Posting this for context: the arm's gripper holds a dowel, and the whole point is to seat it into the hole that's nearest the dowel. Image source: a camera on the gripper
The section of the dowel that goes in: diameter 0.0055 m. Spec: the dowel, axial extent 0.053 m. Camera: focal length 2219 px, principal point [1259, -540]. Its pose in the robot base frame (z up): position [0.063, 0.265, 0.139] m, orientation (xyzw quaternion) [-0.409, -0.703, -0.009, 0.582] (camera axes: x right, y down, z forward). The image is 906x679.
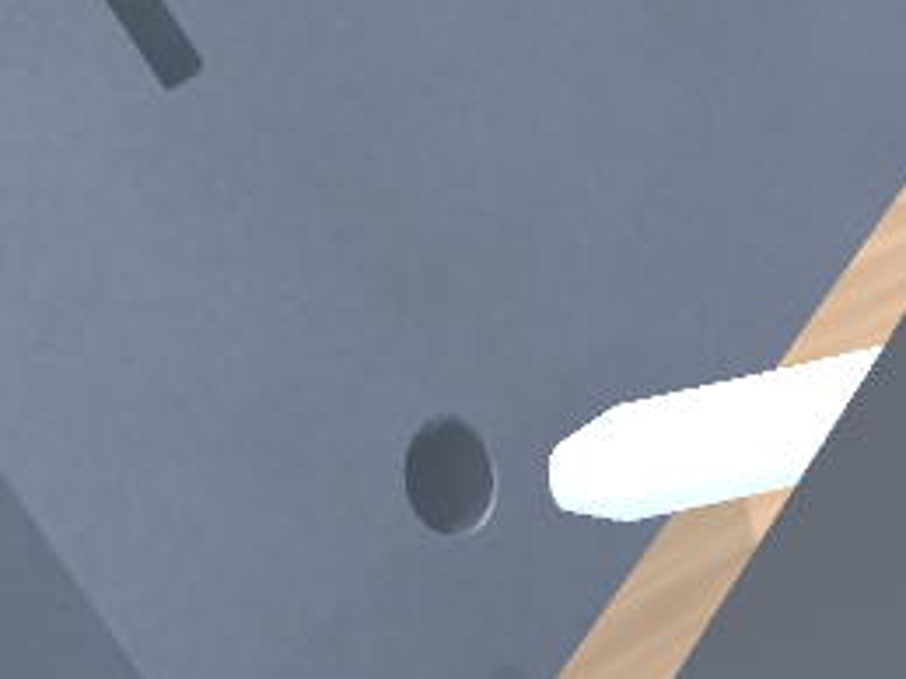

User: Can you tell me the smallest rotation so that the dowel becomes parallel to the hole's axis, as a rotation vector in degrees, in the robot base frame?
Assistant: [19, 3, 0]

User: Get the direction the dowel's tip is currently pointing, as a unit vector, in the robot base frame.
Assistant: [0.06, -0.33, -0.94]

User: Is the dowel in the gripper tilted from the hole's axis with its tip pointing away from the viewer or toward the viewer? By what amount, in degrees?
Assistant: toward, 17 degrees

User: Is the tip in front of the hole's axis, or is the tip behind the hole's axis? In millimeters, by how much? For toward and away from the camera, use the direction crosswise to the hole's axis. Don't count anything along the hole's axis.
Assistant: behind, 1 mm

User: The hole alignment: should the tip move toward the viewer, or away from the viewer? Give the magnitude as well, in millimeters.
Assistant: toward, 1 mm

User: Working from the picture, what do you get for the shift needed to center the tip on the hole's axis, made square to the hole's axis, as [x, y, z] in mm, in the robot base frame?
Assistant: [-0.8, -2.5, 0.0]

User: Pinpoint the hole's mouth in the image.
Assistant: [452, 475]

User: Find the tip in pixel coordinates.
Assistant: [564, 476]

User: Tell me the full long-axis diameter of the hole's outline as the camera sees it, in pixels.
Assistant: 117 px

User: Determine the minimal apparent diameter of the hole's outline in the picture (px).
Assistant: 87 px

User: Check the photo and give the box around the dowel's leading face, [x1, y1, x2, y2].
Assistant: [549, 442, 579, 510]

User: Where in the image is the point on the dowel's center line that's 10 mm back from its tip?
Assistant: [747, 435]

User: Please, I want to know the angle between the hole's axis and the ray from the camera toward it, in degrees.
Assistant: 44 degrees

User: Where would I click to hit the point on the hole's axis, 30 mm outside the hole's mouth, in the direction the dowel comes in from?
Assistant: [897, 276]

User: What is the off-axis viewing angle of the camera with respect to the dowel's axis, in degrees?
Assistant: 63 degrees

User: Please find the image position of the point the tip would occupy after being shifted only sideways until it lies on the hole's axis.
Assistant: [533, 439]

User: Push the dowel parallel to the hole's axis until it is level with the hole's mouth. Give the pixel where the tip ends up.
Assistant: [483, 511]
